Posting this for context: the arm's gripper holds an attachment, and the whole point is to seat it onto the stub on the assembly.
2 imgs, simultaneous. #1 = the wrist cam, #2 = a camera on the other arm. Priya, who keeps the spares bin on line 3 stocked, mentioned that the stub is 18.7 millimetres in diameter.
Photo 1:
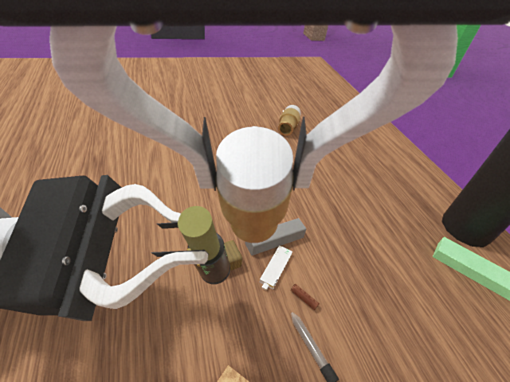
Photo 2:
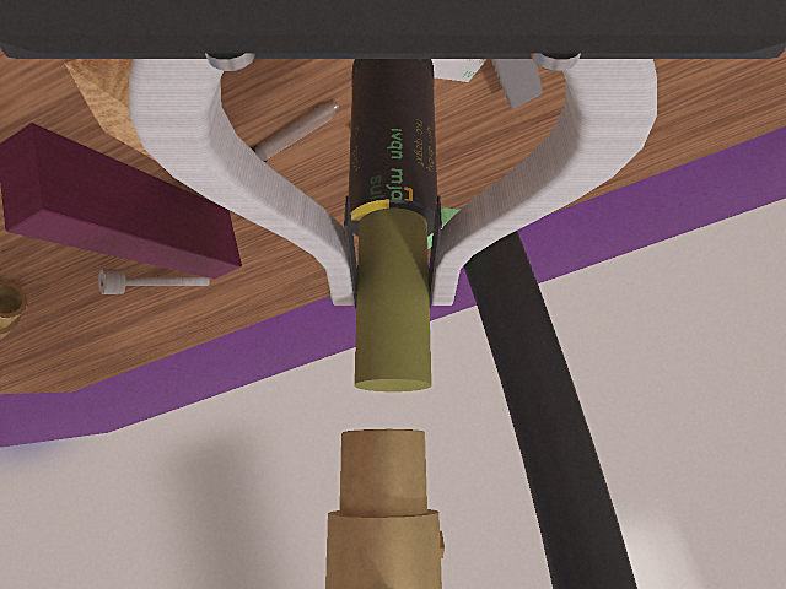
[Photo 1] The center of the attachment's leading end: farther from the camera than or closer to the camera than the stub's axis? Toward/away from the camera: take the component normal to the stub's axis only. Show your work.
Photo 1: leading end at x=254, y=220, stub at x=194, y=221
Photo 2: leading end at x=383, y=432, stub at x=393, y=385
Let g be the gap along the axis, d the offset away from photo 1's camera, and s the offset to the right in photo 1
s ≈ 30.8 mm
In photo 1 it looks -11.9 mm out along the axis: 0.44 g + 0.88 d - 0.18 s = -11.9
In photo 2 it looks 13.6 mm out along the axis: 0.99 g - 0.04 d + 0.16 s = 13.6
Solving: g = 8.3 mm, d = -11.4 mm
=> Closer

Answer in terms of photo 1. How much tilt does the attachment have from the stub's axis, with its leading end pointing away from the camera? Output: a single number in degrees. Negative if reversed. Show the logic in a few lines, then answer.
Leading end at x=254, y=220
50 mm back along its center line: x=254, y=165
If it were straight, that would be at x=253, y=166
The difference has a component of 1.1 px farther from the camera
At about 2.22 px/mm, that's 1.1 / 2.22 = 0.5 mm
Its rear end leans asin(0.5 / 50) = 1° that way, so its leading end points closer to the camera
=> -1
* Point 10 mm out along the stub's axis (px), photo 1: x=191, y=213
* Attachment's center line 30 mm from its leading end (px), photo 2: x=383, y=544
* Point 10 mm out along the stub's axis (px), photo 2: x=393, y=428
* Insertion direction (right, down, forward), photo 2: [0.00, -0.94, 0.35]
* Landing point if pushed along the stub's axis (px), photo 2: x=383, y=403
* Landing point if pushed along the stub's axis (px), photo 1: x=254, y=226
